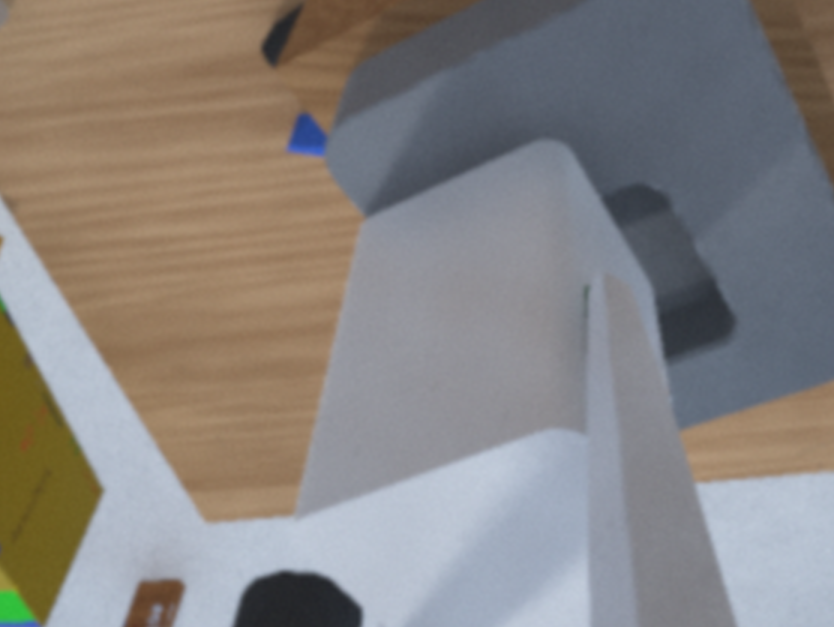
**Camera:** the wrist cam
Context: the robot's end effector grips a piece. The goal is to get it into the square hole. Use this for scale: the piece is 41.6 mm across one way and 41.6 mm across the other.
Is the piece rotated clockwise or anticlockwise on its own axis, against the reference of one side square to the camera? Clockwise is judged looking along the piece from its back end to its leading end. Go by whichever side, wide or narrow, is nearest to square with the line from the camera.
anticlockwise

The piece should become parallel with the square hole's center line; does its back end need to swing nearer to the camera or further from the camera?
further

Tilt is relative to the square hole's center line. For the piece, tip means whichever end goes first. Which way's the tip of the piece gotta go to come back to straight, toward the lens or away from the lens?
Toward

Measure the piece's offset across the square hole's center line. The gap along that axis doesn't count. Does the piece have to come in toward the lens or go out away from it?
out

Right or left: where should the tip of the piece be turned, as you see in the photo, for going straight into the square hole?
right

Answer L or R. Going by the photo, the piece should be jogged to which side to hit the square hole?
R

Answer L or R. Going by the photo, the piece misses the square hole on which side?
L

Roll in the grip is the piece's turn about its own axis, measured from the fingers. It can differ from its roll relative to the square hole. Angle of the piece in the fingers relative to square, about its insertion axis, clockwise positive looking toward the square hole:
+32°

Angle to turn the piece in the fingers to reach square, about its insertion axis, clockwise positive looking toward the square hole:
-32°

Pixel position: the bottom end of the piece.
(508, 264)

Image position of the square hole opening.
(598, 302)

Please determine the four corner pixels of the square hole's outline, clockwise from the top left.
(443, 267), (653, 179), (744, 335), (552, 403)

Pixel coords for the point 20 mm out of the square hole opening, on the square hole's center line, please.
(602, 380)

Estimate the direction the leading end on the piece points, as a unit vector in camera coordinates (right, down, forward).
[0.00, -0.59, 0.81]

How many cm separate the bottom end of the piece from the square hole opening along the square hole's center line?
0.28 cm

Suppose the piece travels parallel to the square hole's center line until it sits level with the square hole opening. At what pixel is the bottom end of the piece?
(509, 254)

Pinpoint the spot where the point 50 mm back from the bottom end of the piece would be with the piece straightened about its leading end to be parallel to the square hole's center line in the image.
(495, 497)
